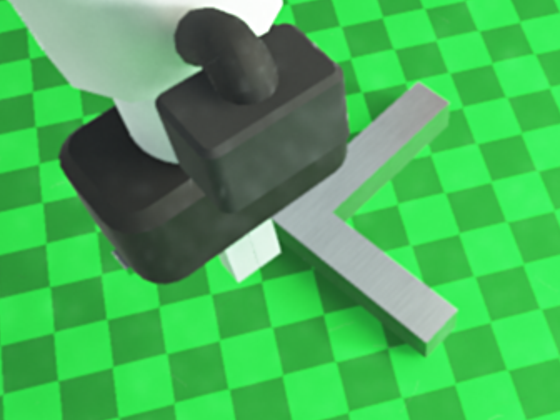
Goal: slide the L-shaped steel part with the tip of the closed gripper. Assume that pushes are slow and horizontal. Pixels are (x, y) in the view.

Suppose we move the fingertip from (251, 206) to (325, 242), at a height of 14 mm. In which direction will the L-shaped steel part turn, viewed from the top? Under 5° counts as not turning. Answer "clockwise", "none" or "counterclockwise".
counterclockwise
